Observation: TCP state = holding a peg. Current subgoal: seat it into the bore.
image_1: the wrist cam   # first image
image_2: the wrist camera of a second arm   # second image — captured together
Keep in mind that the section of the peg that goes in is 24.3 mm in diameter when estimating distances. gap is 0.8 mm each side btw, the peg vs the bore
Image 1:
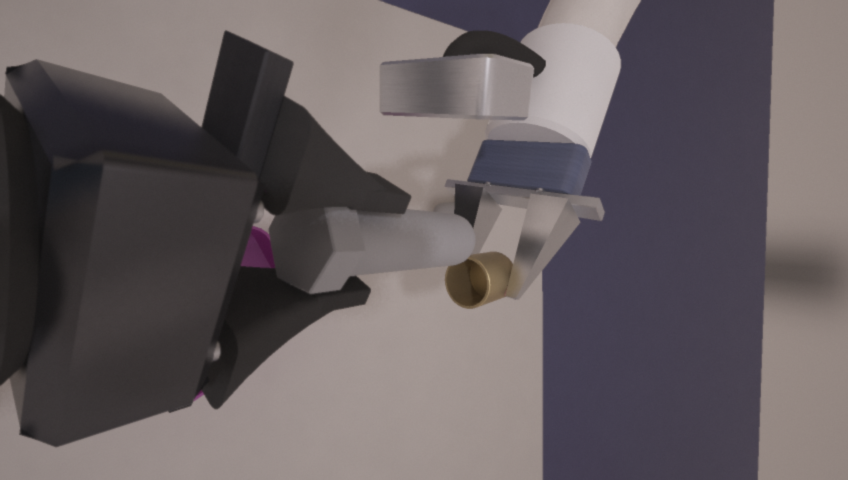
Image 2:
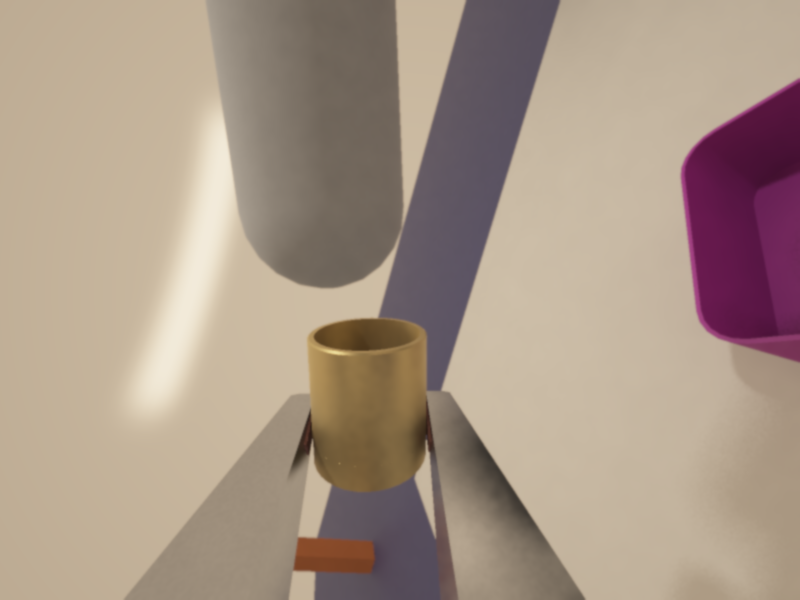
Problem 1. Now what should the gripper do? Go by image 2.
Swing the peg's tail end 2.5° right and 3.1° farther from the camera, pivoting on its tip. Shift the peg 6.6 mm right and 24.7 mm farther from the camera. Then guide it straight in.

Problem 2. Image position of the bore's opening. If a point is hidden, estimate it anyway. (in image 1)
(466, 282)

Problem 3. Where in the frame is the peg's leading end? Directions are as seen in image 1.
(462, 239)

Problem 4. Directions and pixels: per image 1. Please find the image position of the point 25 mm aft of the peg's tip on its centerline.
(433, 239)

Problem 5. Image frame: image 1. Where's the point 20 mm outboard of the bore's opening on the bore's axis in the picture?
(444, 288)

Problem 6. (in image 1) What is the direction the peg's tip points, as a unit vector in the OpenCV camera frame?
[0.59, 0.00, 0.81]

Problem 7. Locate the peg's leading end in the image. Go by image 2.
(332, 285)

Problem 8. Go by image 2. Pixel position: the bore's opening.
(367, 332)

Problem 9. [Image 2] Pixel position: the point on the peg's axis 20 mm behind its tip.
(319, 153)

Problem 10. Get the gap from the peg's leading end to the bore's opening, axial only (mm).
15.9

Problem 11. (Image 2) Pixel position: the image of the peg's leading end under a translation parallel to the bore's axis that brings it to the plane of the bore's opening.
(336, 376)

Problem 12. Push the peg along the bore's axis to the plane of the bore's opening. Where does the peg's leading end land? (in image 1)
(478, 238)

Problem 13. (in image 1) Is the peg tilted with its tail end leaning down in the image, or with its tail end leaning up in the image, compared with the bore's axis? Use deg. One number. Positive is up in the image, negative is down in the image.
2.3

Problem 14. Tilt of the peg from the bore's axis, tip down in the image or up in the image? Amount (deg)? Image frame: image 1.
2.3° down

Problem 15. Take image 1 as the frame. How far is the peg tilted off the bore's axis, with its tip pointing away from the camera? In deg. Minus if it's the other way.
3.3

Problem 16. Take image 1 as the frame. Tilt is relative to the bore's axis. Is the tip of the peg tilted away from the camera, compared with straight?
Yes

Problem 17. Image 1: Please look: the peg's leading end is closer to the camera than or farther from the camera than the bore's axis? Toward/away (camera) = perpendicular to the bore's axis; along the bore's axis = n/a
Closer
